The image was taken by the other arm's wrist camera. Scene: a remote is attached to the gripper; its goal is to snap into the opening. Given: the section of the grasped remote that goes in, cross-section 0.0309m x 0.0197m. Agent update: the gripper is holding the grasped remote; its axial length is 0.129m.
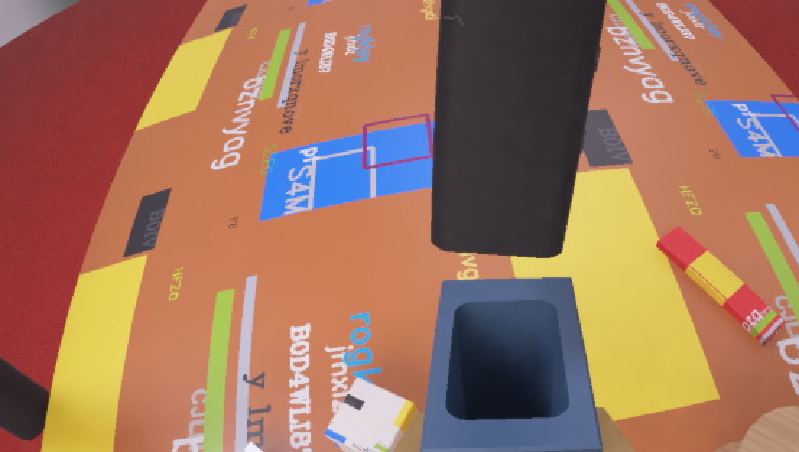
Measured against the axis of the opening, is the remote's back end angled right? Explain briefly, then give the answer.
Tip at (496, 209)
30 mm back along its center line: (515, 31)
If it were straight, that would be at (490, 31)
The difference has a component of 24.8 px right
At about 6.96 px/mm, that's 24.8 / 6.96 = 3.6 mm
Its back end leans asin(3.6 / 30) = 7° that way, so its tip points left
Final answer: yes
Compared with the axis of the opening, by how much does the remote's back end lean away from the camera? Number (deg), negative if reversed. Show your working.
Tip at (496, 209)
30 mm back along its center line: (515, 31)
If it were straight, that would be at (490, 31)
The difference has a component of 0.1 px toward the camera
At about 0.87 px/mm, that's 0.1 / 0.87 = 0.1 mm
Its back end leans asin(0.1 / 30) = 0° that way
Final answer: 0
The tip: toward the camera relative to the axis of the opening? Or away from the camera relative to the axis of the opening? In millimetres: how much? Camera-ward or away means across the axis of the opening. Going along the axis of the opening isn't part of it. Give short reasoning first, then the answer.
Tip at (496, 209), opening at (506, 353)
Gap along the axis ≈ 26.8 mm
Pushed straight in, it lands at (501, 330)
Its miss has a component of 22.5 px away from the camera
Scale that way ≈ 3.42 px/mm
Offset = 22.5 / 3.42 = 6.6 mm
Final answer: away, 6.6 mm
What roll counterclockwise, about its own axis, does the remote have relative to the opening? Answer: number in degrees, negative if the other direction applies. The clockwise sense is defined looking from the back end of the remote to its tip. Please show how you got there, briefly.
Across its tip, its midline runs from (443, 205) to (549, 213)
Matched to the opening, that would run from (443, 205) to (549, 213)
So it's rolled about 0°
Final answer: 0
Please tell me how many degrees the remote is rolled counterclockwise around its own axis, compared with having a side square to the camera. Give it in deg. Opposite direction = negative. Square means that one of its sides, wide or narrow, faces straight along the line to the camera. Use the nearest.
2
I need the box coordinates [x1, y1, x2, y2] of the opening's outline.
[444, 299, 571, 420]
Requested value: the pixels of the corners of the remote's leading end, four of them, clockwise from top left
(450, 171), (543, 179), (557, 259), (434, 251)
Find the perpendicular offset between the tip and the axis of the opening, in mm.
6.6 mm
